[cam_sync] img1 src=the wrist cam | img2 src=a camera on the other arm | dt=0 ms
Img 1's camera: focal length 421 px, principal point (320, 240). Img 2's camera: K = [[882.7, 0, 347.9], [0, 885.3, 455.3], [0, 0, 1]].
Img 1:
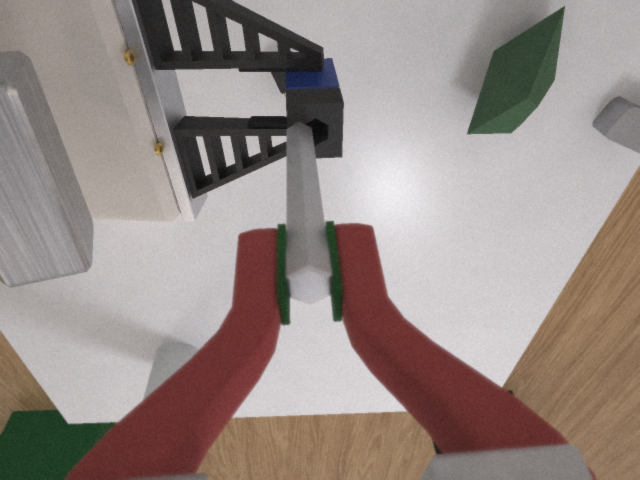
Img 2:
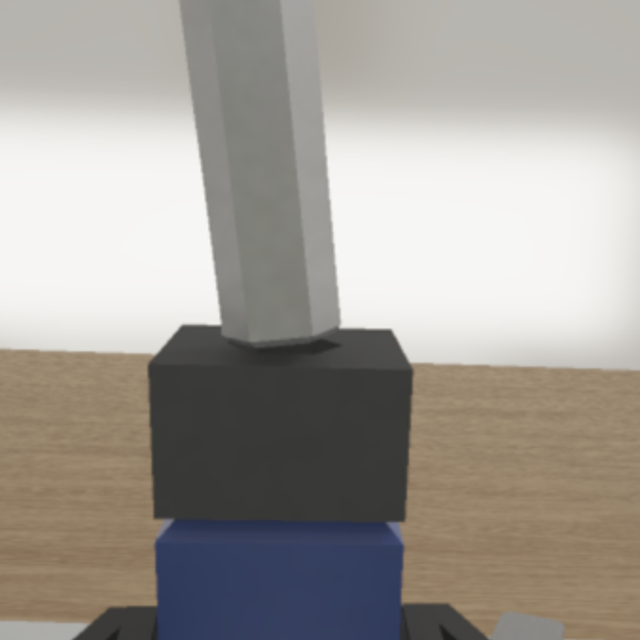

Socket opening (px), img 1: (315, 132)
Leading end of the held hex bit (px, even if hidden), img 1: (299, 134)
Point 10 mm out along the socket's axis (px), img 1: (317, 147)
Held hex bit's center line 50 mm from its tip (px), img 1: (305, 218)
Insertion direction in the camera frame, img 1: [-0.06, -0.65, 0.75]
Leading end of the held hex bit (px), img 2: (282, 337)
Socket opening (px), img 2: (285, 344)
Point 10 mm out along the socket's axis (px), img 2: (286, 213)
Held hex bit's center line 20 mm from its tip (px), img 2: (250, 40)
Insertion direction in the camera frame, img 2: [-0.03, 0.95, 0.30]
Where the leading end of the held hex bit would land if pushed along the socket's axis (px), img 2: (282, 356)
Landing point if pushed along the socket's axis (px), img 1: (299, 132)

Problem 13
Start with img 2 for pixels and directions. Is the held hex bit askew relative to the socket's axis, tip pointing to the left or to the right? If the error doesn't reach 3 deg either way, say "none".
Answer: Right

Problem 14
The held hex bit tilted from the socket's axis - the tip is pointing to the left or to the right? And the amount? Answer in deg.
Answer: Right, 7 deg

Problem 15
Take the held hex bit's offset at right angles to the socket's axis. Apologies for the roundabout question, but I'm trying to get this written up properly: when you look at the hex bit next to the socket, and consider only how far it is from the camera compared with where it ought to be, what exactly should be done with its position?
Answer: Move it farther from the camera
